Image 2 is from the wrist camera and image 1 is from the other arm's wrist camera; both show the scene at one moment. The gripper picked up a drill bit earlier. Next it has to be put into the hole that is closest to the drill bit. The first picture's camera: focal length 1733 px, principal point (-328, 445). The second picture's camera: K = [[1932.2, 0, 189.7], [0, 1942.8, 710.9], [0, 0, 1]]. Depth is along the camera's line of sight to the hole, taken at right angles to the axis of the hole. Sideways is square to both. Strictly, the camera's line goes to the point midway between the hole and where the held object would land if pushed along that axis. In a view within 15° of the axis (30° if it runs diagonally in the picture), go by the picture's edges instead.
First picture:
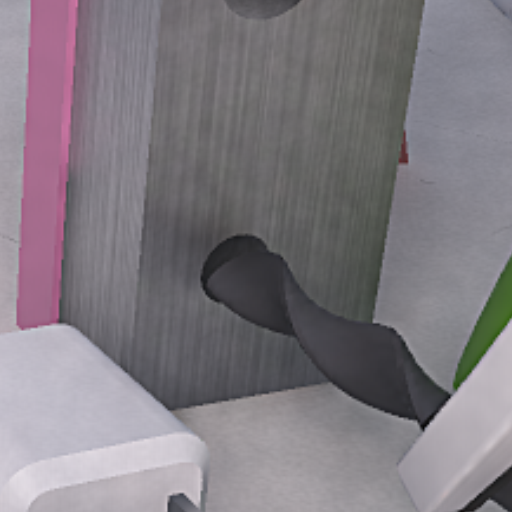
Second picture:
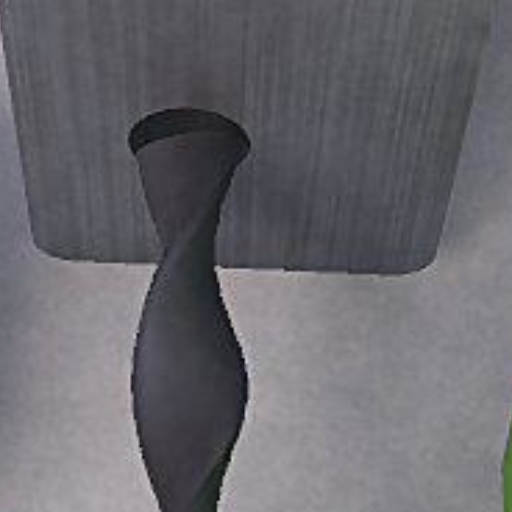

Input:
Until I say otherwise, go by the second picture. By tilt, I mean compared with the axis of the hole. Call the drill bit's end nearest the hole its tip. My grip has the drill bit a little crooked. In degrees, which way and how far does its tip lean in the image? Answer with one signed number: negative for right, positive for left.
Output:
3°
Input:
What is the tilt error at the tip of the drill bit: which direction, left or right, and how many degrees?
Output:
Left, 3°
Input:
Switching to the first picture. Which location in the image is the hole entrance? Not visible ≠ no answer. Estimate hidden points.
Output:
(235, 269)
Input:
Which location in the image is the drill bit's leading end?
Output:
(237, 270)
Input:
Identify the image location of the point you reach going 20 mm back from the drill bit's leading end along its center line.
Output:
(345, 344)
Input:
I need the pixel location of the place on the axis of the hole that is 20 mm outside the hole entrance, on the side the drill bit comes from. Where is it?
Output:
(334, 344)
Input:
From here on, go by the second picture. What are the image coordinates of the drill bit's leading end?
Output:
(190, 148)
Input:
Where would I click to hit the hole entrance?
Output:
(189, 143)
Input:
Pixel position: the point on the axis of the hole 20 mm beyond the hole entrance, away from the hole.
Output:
(174, 406)
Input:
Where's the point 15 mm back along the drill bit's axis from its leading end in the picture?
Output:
(190, 343)
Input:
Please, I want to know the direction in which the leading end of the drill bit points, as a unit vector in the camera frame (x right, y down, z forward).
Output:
[0.00, -0.96, 0.28]
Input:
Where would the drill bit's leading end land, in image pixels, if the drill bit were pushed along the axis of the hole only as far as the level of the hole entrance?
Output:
(190, 143)
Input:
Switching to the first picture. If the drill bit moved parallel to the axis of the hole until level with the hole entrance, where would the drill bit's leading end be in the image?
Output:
(236, 269)
